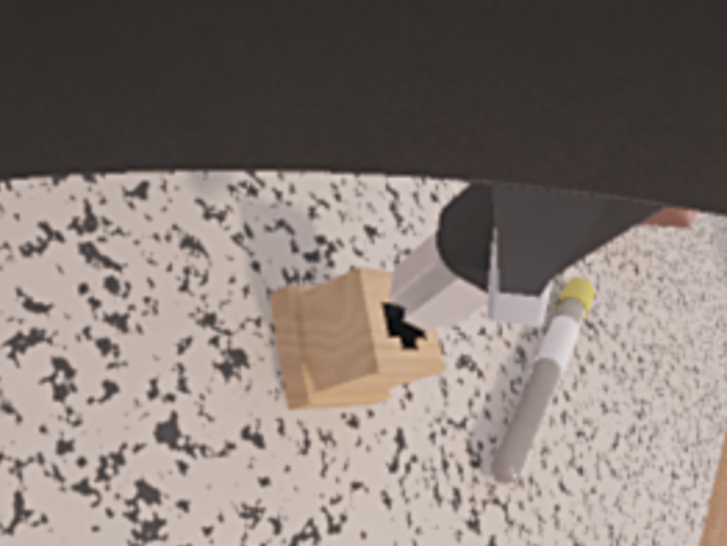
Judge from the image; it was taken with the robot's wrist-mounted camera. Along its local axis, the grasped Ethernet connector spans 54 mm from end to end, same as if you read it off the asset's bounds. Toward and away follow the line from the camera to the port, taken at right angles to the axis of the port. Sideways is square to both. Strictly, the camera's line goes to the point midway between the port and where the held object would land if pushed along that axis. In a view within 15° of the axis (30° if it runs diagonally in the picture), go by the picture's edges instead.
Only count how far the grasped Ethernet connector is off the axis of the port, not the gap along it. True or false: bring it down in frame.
True
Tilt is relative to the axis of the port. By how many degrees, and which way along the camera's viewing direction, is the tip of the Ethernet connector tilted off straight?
12° away from the camera
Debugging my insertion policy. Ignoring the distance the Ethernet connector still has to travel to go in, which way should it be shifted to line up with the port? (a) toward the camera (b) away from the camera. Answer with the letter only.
b
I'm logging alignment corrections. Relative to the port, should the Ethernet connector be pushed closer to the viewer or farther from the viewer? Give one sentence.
It should be pushed farther from the viewer.
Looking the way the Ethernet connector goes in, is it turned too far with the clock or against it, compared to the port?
With it
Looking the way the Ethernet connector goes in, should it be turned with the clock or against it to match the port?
Against it
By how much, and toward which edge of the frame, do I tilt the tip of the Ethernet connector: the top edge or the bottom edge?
12° toward the top edge
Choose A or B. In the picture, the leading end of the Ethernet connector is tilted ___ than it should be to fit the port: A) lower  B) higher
A
